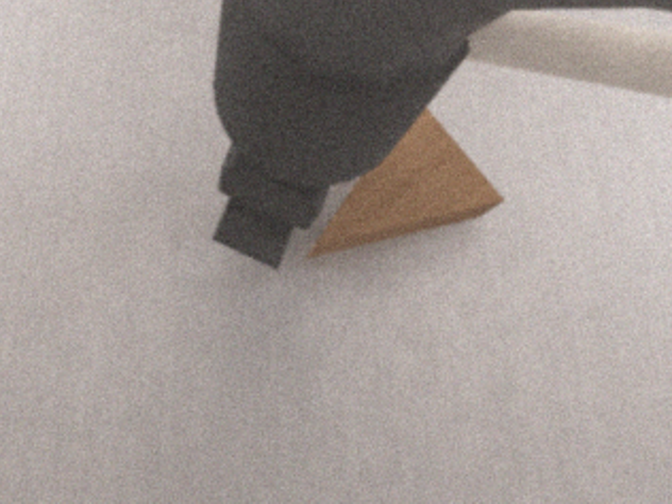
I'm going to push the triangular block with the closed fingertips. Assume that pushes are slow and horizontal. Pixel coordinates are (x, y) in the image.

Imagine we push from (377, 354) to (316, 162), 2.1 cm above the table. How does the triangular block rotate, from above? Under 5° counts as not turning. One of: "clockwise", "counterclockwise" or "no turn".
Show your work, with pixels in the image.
In the image, it goes mostly up.
The center of mass is at (403, 187). Projected to the push's height, it's at (407, 183).
The push's line passes left of the center of mass.
Pushing up, left of the center of mass, turns it clockwise.
Answer: clockwise
